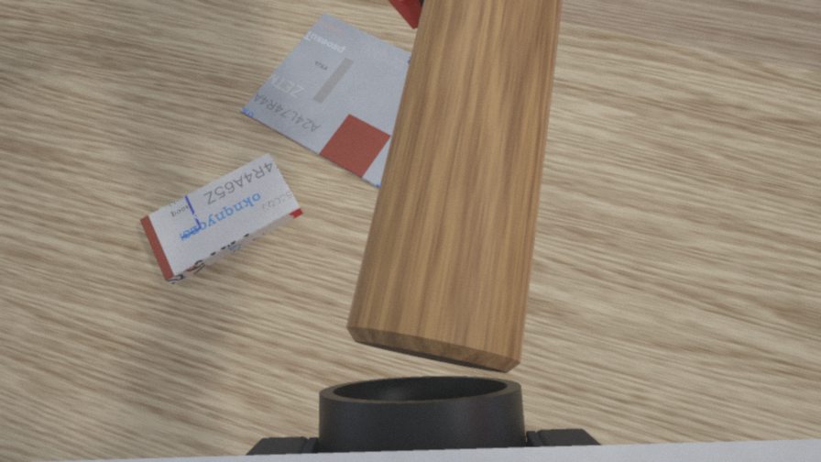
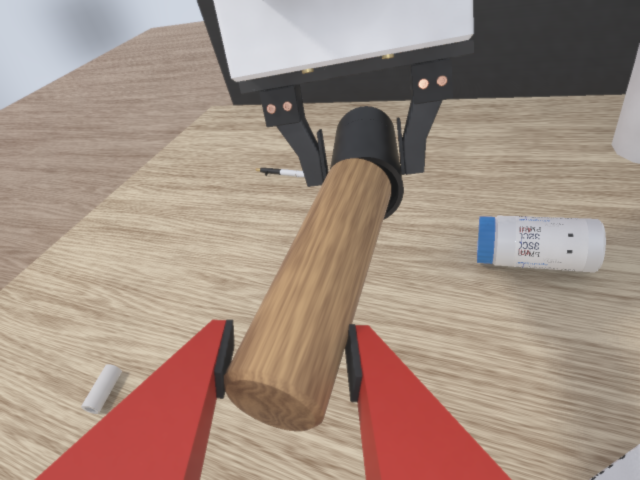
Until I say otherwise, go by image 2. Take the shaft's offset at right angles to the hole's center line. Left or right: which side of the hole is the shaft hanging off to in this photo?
left
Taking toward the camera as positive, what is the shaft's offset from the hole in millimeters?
7.2 mm
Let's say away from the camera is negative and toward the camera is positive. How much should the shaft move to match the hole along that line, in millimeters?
-7.2 mm
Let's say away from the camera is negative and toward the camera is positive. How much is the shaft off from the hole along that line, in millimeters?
+7.2 mm
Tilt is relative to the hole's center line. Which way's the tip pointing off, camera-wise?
Toward the camera.
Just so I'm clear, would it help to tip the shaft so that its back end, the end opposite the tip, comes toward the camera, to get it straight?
Yes
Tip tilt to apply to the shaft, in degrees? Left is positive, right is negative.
+12°
